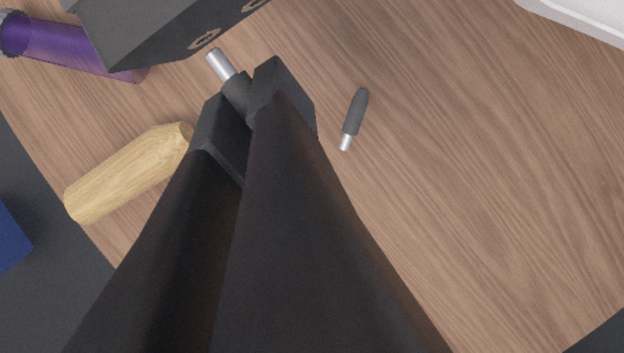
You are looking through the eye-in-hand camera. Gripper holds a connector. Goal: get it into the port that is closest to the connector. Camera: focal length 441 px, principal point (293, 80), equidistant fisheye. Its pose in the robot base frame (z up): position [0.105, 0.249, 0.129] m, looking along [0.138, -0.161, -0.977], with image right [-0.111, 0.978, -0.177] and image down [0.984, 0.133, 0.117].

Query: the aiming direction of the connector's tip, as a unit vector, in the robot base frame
[-0.71, -0.71, 0.00]
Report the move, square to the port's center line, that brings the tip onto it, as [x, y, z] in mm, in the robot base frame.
[-0.8, 0.9, 2.5]
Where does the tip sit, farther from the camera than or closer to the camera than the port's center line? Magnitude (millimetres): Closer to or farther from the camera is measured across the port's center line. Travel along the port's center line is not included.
2.7 mm farther
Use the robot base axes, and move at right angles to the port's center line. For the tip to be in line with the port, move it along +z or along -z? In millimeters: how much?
2.5 mm +z
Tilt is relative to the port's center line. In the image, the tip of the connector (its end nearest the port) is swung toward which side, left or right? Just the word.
left
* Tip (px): (210, 50)
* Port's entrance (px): (204, 38)
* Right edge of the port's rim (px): (212, 33)
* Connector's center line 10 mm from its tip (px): (230, 77)
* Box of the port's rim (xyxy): [196, 33, 213, 44]
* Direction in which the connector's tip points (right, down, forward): [-0.61, -0.79, 0.01]
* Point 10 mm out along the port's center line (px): (222, 67)
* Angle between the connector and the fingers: 70°
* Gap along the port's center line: 3.6 mm
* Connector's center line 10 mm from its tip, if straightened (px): (228, 78)
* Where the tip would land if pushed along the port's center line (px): (204, 40)
